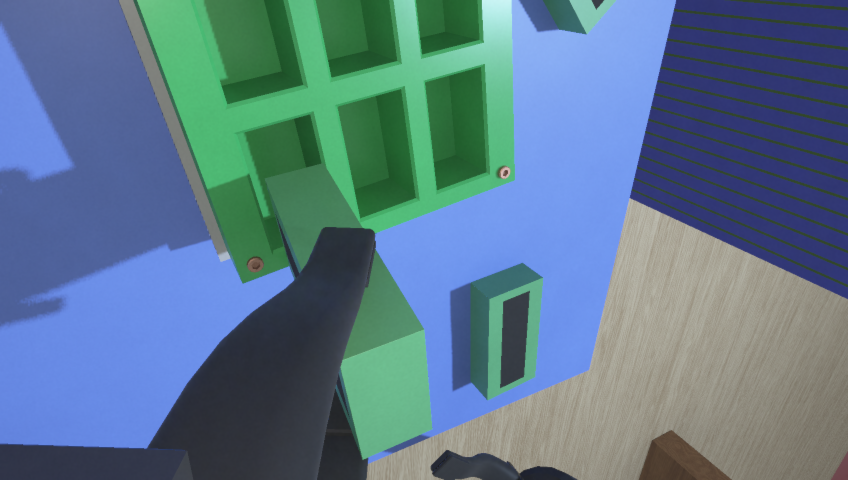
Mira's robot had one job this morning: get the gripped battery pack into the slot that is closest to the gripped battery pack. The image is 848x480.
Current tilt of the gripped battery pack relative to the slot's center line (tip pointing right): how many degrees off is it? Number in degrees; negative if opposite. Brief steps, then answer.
Tip at (306, 218)
50 mm back along its center line: (357, 328)
If it were straight, that would be at (373, 302)
The difference has a component of 17.1 px left
At about 4.08 px/mm, that's 17.1 / 4.08 = 4.2 mm
Its tail end leans asin(4.2 / 50) = 5° that way, so its tip points right
=> 5
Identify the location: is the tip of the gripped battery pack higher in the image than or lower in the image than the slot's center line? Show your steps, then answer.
Tip at (306, 218), slot at (292, 185)
Gap along the axis ≈ 4.0 mm
Pushed straight in, it lands at (301, 213)
Its miss has a component of 29.4 px down in the image
Scale that way ≈ 2.98 px/mm
Offset = 29.4 / 2.98 = 9.9 mm
=> lower
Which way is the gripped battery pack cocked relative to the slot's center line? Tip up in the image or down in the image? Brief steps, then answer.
Tip at (306, 218)
50 mm back along its center line: (357, 328)
If it were straight, that would be at (373, 302)
The difference has a component of 21.7 px down in the image
At about 3.41 px/mm, that's 21.7 / 3.41 = 6.4 mm
Its tail end leans asin(6.4 / 50) = 7° that way, so its tip points up in the image
=> up
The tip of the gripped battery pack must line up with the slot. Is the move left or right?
left
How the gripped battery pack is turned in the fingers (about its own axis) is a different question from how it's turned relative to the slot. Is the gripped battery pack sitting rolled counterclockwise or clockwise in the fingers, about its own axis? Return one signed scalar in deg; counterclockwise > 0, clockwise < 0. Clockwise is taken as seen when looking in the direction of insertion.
10
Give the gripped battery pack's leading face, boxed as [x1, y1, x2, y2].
[264, 162, 341, 269]
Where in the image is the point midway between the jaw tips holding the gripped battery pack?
(351, 315)
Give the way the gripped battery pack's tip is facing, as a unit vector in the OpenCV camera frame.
[-0.40, -0.55, 0.73]
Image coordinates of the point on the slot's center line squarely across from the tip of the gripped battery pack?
(296, 190)
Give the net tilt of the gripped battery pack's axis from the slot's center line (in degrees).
9
